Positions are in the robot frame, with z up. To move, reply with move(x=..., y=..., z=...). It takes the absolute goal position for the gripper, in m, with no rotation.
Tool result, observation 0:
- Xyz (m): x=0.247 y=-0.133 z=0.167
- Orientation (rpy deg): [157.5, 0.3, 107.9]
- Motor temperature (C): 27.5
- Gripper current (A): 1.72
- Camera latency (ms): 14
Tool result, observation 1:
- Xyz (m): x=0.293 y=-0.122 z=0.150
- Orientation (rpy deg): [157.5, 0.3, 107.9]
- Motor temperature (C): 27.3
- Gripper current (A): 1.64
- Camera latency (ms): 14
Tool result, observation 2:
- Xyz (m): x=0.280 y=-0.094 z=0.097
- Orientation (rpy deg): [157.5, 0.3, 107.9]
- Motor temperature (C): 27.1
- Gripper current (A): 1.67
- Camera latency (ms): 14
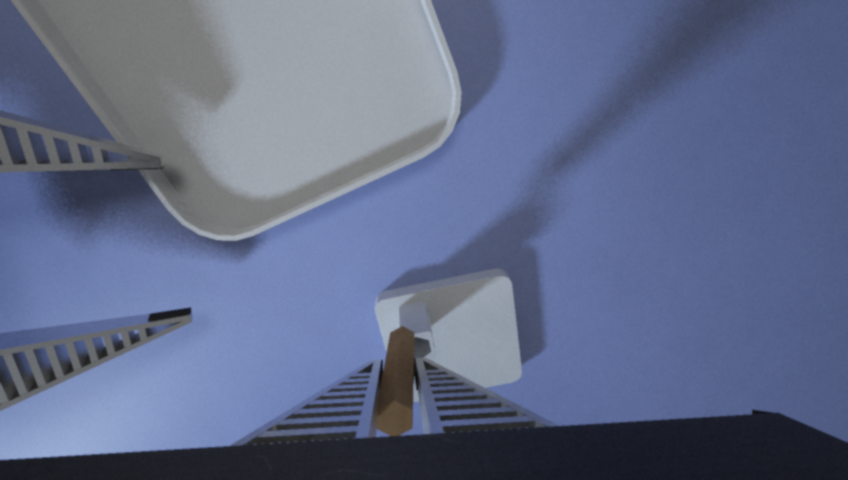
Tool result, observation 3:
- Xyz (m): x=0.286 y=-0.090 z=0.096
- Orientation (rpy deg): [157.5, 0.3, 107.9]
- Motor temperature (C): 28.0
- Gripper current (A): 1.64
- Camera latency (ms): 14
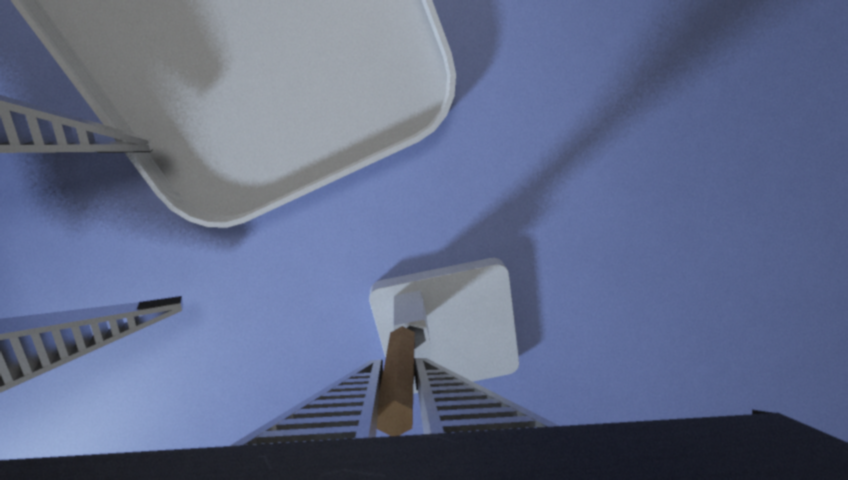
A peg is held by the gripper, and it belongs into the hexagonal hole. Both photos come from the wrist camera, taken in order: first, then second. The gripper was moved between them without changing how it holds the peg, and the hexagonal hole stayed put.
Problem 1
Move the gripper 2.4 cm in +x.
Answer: move(x=0.310, y=-0.090, z=0.096)
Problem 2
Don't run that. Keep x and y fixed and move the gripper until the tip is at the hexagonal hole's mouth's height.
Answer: move(x=0.286, y=-0.090, z=0.091)
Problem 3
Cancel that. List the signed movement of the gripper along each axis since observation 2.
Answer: x=0.006 y=0.004 z=-0.001
